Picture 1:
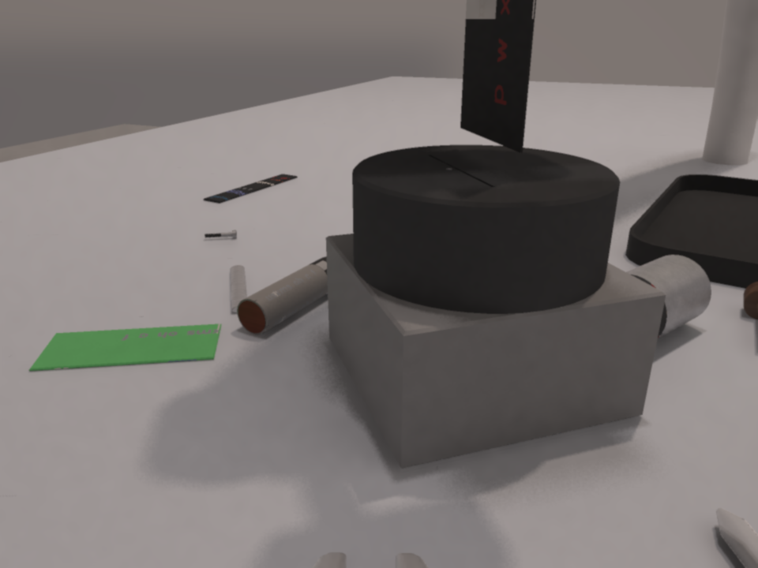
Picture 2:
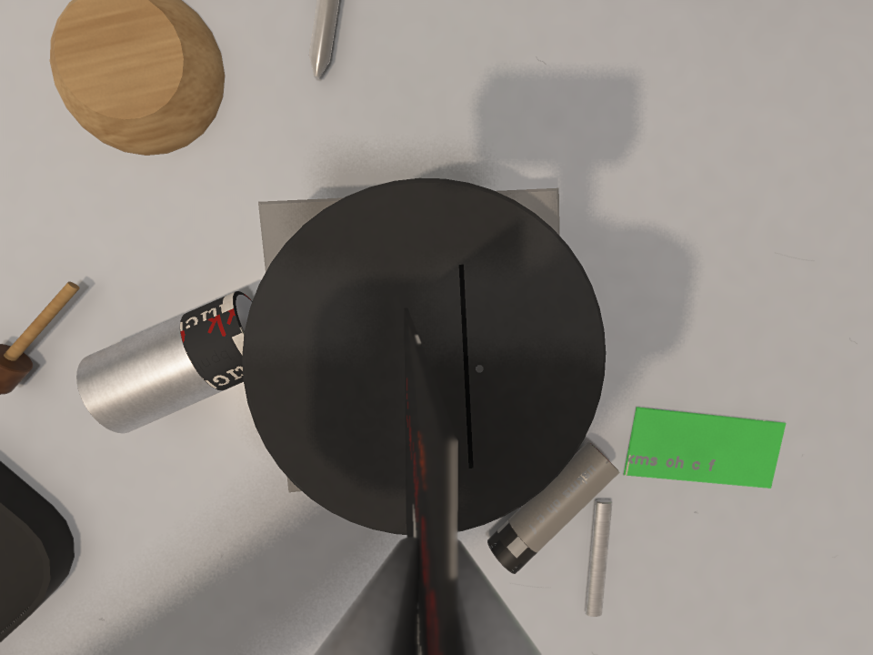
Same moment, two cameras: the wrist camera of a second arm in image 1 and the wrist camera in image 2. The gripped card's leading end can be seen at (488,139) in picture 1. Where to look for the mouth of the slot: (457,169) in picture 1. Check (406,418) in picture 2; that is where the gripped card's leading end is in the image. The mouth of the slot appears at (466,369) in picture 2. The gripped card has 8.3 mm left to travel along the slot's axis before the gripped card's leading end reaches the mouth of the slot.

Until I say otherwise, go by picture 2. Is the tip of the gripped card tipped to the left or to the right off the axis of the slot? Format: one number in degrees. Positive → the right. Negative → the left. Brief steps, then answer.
Tip at (406,418)
50 mm back along its center line: (419,530)
If it were straight, that would be at (419,530)
The difference has a component of 0.0 px to the right
At about 7.03 px/mm, that's 0.0 / 7.03 = 0.0 mm
Its back end leans asin(0.0 / 50) = 0° that way
Final answer: 0
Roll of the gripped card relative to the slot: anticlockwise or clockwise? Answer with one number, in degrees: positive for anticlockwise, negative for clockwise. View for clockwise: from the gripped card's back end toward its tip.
-3
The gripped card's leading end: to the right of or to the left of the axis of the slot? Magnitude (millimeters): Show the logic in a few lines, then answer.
Tip at (406,418), slot at (466,369)
Gap along the axis ≈ 8.3 mm
Pushed straight in, it lands at (405,408)
Its miss has a component of 70.0 px to the left
Scale that way ≈ 3.84 px/mm
Offset = 70.0 / 3.84 = 18.2 mm
Final answer: 18.2 mm left
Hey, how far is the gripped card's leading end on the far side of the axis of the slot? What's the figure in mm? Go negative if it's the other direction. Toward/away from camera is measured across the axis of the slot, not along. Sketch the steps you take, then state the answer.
Picture 2: tip at (406,418), slot at (466,369)
Picture 1: tip at (488,139), slot at (457,169)
Let g be the gap along the axis, d the offset away from picture 2's camera, and s the offset to the right in picture 2
s ≈ -18.2 mm
In picture 2 it looks 1.5 mm out along the axis: 0.27 g + 0.93 d + 0.25 s = 1.5
In picture 1 it looks 11.4 mm out along the axis: 0.98 g + 0.16 d - 0.14 s = 11.4
Solving: g = 8.4 mm, d = 4.1 mm
Final answer: 4.1
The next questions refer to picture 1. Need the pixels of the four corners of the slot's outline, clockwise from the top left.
(428,155), (431,155), (493,186), (490,186)
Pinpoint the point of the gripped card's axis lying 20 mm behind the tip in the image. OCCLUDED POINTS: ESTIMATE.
(492,84)
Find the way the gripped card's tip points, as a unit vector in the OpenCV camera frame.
[0.00, 0.92, 0.39]
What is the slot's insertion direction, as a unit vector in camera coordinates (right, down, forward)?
[0.00, 0.92, 0.39]
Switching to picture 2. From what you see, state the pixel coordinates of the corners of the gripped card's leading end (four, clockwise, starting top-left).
(404,313), (407,313), (409,516), (406,517)
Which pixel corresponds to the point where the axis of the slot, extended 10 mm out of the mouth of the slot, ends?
(472,378)
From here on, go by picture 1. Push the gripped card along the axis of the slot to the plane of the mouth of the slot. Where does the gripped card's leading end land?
(486,161)
